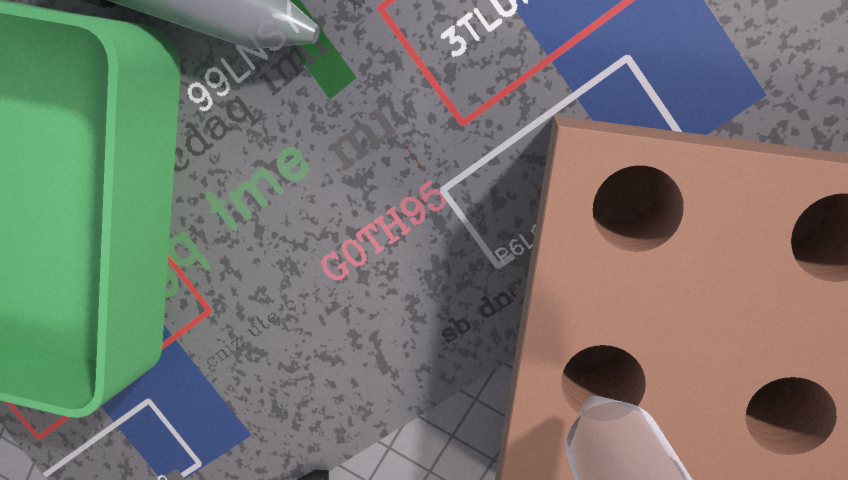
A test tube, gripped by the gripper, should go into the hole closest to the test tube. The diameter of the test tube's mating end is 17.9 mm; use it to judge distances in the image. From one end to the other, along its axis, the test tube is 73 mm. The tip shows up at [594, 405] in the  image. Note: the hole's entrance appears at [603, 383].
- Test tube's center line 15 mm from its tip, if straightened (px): [600, 442]
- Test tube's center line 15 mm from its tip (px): [612, 442]
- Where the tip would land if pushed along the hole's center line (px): [590, 382]
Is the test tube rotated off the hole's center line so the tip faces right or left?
Left
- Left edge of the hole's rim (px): [562, 389]
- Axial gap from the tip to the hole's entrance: 11.3 mm
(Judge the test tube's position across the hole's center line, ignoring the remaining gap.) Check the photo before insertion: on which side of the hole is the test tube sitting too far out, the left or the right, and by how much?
The left, 2.7 mm
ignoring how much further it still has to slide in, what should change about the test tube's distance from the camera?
make it farther
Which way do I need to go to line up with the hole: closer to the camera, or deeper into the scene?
Deeper into the scene.
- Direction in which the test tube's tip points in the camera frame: [0.01, -0.22, 0.98]
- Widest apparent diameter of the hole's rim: 84 px
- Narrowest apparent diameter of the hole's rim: 76 px
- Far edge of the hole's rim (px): [610, 420]
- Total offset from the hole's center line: 2.8 mm
